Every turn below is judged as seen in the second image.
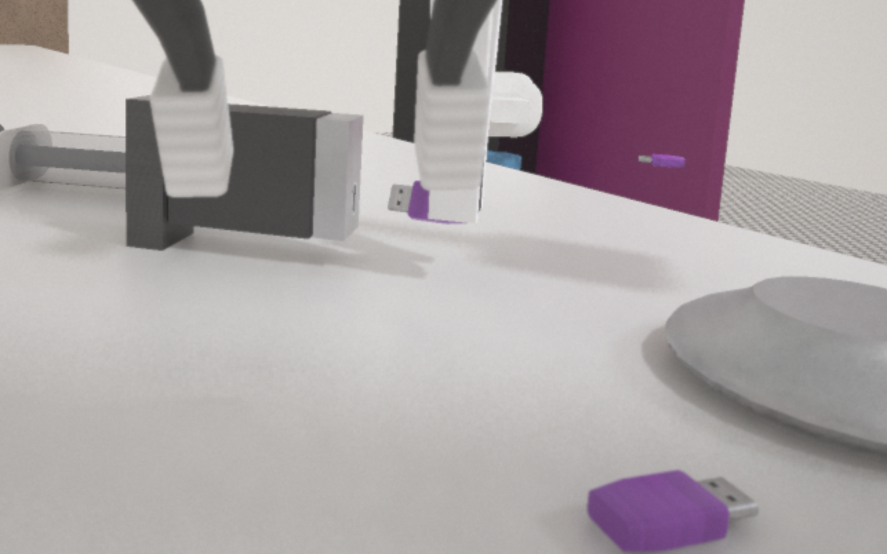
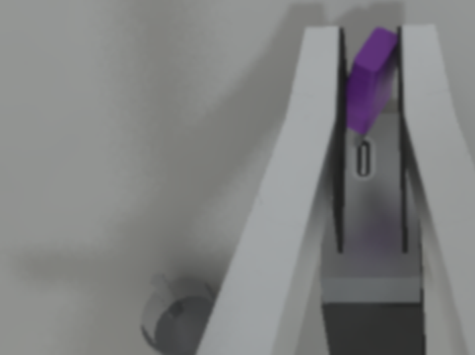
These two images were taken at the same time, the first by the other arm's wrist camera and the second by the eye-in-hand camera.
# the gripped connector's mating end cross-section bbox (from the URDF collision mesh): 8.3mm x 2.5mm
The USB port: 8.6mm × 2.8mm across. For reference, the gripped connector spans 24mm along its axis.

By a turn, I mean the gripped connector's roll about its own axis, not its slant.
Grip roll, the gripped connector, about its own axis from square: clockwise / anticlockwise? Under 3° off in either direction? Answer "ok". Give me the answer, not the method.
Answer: clockwise

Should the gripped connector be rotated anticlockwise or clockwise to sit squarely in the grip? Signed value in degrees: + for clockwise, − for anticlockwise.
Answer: -26.3
